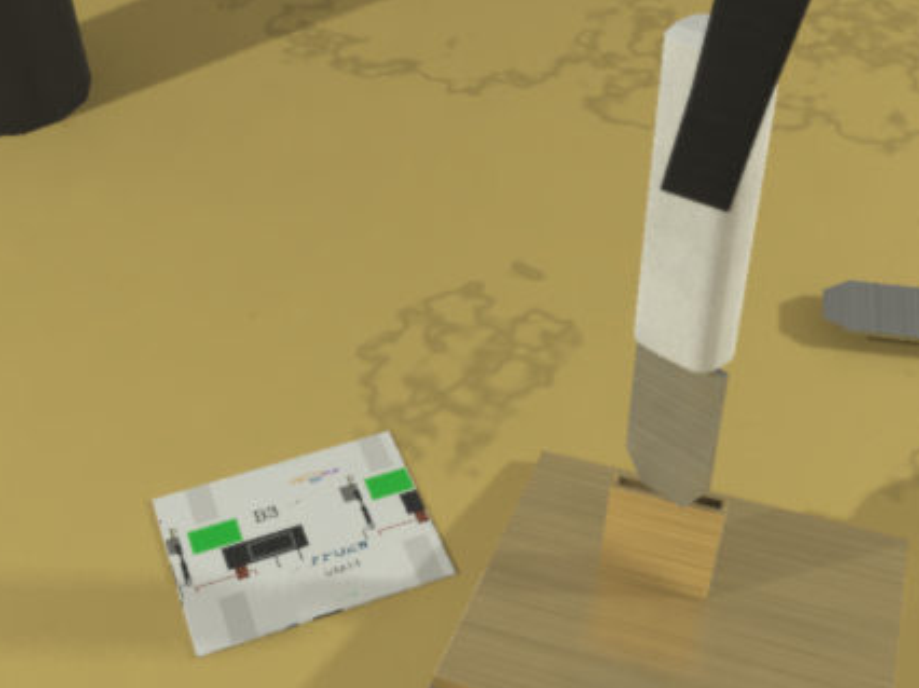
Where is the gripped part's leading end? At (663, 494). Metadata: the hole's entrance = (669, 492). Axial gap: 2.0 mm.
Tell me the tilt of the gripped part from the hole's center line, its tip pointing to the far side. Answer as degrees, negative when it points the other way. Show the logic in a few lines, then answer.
If it were straight, the gripped part would be seen about 50° from end-on
It's seen about 51° from end-on
Its back end leans 51 - 50 = 1° to the far side, so its tip points to the near side
Final answer: -1
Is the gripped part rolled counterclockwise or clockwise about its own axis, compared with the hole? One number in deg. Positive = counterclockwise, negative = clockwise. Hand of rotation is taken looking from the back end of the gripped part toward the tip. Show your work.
Across its tip, its midline runs from (642, 481) to (684, 507)
Matched to the hole, that would run from (636, 488) to (690, 500)
So it's rolled about 28° clockwise
Final answer: -28
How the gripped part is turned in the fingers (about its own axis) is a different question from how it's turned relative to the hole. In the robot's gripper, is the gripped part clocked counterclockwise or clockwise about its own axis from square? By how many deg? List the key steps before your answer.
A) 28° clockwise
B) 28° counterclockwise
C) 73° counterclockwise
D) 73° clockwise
Across its tip, its midline runs from (642, 481) to (684, 507)
Square in the fingers, that would run from (636, 488) to (690, 500)
So it's rolled about 28° clockwise
Final answer: A
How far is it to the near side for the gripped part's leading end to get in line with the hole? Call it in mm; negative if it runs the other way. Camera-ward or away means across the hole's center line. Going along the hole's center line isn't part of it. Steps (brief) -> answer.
Tip at (663, 494), hole at (669, 492)
Gap along the axis ≈ 2.0 mm
Pushed straight in, it lands at (662, 500)
Its miss has a component of 9.6 px to the near side
Scale that way ≈ 2.74 px/mm
Offset = 9.6 / 2.74 = 3.5 mm
Final answer: -3.5
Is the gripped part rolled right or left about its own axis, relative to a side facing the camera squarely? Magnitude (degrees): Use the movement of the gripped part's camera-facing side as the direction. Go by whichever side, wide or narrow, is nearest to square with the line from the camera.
left, 35°
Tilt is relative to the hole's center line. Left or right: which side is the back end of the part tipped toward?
Left
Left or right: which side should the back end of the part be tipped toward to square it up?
Right
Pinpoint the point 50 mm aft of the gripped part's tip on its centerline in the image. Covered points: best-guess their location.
(687, 310)
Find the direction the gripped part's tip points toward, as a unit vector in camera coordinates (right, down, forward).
[0.00, 0.79, 0.61]
